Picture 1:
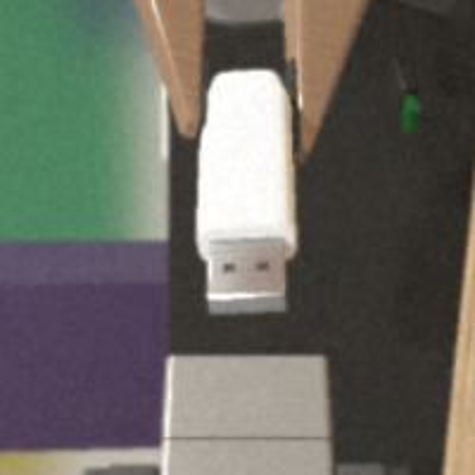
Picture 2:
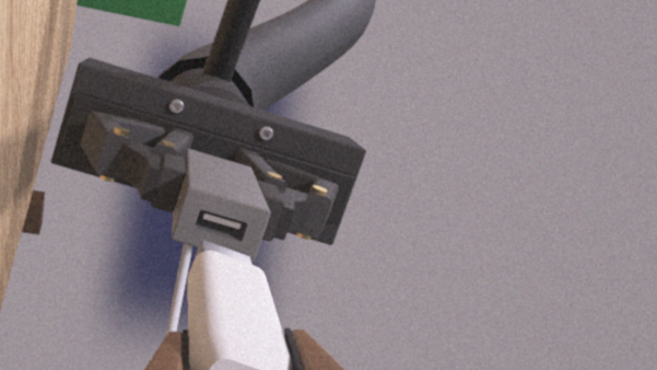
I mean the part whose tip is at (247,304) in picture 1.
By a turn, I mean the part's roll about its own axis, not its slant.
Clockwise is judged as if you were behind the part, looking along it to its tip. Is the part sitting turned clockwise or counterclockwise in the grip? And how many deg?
22 degrees clockwise
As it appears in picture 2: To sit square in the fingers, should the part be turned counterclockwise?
yes
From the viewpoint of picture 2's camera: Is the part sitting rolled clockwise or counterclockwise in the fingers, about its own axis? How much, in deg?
22 degrees clockwise
